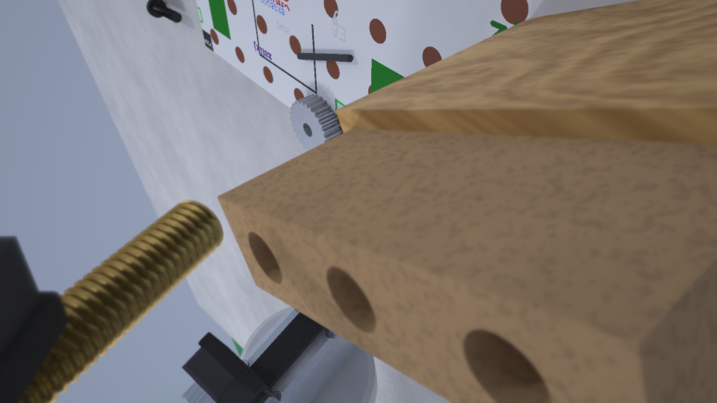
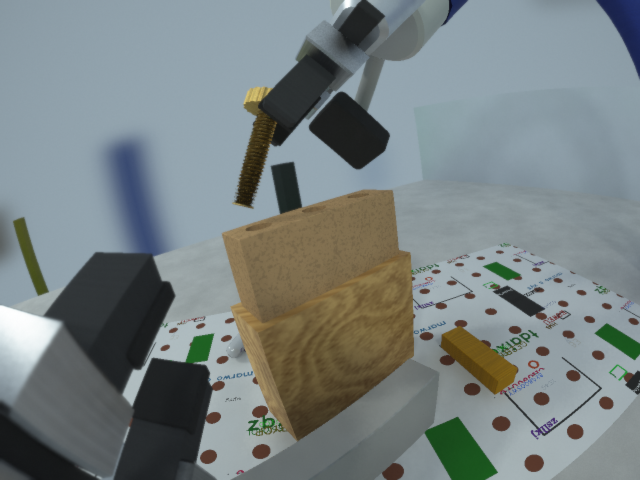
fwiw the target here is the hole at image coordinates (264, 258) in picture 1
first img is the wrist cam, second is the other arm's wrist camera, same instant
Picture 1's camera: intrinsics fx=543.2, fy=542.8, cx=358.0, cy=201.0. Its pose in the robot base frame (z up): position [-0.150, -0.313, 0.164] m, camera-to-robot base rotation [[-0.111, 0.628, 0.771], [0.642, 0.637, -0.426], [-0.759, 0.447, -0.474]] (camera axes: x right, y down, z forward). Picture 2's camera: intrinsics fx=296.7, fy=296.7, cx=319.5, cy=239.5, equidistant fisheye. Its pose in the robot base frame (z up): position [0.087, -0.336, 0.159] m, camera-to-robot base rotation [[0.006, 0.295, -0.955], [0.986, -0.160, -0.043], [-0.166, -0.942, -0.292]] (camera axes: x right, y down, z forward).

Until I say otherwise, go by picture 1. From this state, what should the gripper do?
Swing the gripped part's rear end 12 deg toward the top of the picture and 25 deg to the far side, pivoting on its tip. Shift the gripped part 13 mm toward the bottom of the picture and 5 mm to the far side. Then push it straight in.
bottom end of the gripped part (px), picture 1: (200,223)
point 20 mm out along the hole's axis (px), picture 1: (181,307)
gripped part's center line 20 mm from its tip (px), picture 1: (129,284)
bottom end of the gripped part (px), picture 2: (242,206)
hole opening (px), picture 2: (258,226)
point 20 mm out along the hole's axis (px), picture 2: (249,185)
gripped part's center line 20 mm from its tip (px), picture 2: (252,168)
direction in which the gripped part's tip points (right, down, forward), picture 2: [-0.24, 0.97, 0.04]
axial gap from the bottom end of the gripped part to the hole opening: 10 mm
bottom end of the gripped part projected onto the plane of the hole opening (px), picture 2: (246,224)
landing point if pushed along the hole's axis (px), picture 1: (240,202)
